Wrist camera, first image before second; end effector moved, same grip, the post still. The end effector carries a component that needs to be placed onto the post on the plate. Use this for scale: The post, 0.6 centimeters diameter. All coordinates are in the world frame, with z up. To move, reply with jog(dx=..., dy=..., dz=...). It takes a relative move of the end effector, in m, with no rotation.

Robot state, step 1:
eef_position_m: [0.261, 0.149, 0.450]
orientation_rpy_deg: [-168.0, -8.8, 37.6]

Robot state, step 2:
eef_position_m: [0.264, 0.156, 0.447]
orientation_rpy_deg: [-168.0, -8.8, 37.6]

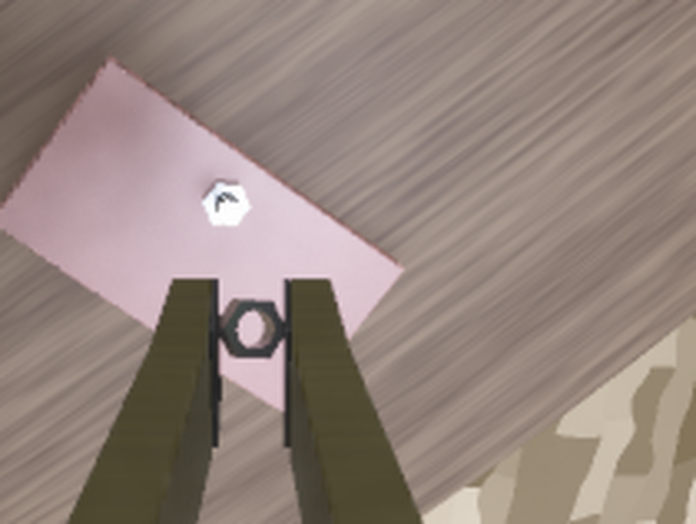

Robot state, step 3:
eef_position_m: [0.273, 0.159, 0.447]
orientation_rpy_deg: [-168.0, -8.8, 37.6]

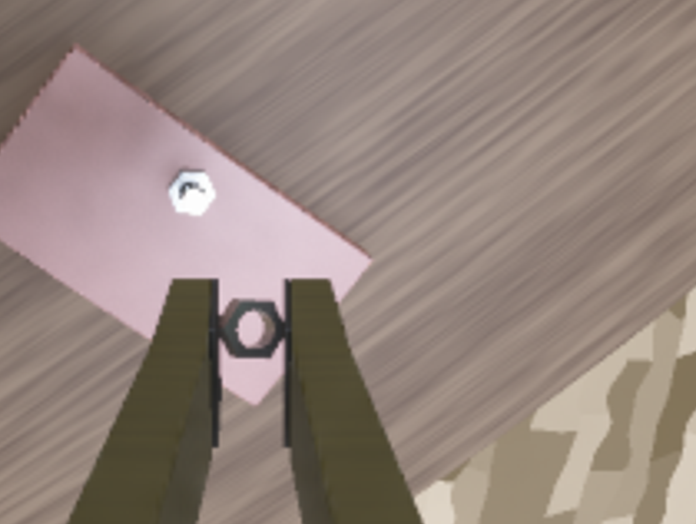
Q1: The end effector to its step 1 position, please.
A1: jog(dx=-0.012, dy=-0.010, dz=0.003)
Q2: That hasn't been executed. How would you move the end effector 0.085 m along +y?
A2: jog(dx=0.000, dy=0.085, dz=0.000)
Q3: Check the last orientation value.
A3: [-168.0, -8.8, 37.6]
